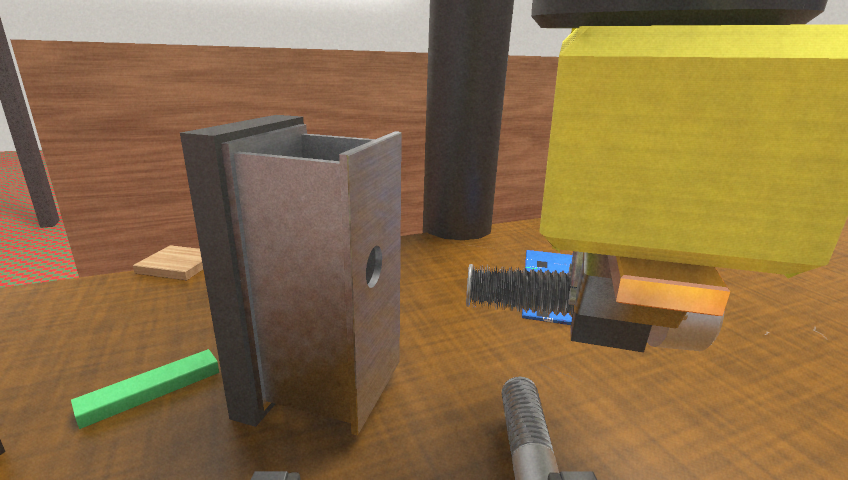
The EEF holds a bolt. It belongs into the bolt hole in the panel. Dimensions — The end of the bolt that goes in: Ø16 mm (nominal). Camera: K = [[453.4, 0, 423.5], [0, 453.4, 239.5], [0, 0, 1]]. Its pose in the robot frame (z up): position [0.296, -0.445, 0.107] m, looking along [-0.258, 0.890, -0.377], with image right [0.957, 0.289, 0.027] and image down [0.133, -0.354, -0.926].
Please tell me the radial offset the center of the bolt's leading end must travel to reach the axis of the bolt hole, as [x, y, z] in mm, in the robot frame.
[0.0, 6.1, -1.7]
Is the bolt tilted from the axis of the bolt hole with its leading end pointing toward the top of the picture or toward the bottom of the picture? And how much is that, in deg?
Down, 4.3 deg
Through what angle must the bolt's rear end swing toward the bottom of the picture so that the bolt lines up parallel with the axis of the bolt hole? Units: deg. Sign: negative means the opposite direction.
4.3
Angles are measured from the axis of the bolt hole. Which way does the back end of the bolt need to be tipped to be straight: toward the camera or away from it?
The back end needs to be tipped toward the camera.
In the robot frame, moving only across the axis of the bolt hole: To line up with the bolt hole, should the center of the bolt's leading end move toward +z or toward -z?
-z
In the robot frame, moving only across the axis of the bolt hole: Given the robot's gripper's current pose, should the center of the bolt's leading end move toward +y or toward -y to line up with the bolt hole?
+y
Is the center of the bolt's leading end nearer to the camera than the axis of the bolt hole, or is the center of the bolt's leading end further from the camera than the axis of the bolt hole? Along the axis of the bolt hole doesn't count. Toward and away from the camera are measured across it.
Nearer
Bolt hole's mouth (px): (374, 266)
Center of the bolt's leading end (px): (467, 285)
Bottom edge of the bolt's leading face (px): (465, 305)
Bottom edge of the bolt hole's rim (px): (370, 287)
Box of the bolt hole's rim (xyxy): [365, 245, 382, 287]
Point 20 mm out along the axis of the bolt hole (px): (423, 274)
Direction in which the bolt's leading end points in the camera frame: [-0.99, -0.07, 0.12]
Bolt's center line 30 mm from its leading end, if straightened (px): (554, 299)
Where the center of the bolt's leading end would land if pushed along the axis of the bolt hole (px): (368, 269)
